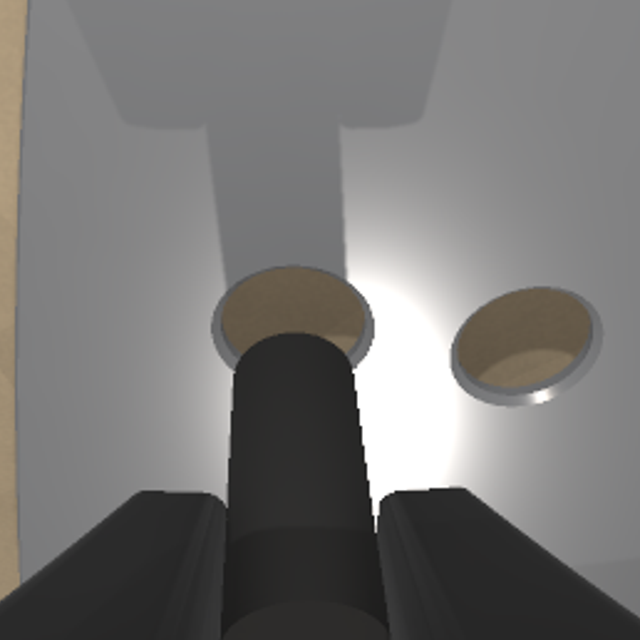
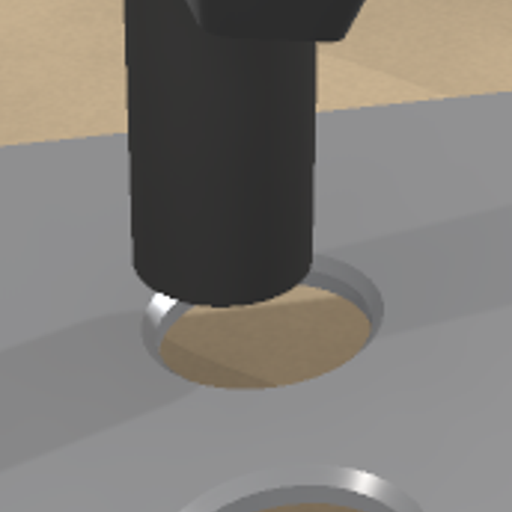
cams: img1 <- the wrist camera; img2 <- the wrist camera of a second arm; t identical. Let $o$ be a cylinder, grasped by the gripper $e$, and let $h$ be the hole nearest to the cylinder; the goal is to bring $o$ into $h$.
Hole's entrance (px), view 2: [263, 316]
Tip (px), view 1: [293, 381]
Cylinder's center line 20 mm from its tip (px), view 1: [299, 520]
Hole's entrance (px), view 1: [293, 331]

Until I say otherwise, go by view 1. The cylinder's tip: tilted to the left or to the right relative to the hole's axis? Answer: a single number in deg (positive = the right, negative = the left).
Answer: -1
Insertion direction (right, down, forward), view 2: [0.02, 0.84, 0.54]
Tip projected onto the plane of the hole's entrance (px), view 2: [231, 323]
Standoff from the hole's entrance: 5.3 mm
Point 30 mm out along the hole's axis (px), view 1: [294, 564]

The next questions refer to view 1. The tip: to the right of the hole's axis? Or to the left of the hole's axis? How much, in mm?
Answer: 0.1 mm right

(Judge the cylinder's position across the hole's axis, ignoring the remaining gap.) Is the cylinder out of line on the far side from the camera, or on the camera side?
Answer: On the far side from the camera, 2.2 mm.
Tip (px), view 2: [223, 257]

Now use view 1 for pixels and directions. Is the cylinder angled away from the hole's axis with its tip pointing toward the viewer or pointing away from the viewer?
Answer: Away

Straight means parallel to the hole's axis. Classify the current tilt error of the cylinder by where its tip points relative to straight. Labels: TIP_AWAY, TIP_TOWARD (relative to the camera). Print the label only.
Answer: TIP_AWAY
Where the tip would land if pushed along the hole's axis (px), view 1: [293, 347]

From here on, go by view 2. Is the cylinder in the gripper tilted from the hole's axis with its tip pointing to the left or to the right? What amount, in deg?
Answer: 6 degrees left

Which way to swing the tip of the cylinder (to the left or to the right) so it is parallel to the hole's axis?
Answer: Right
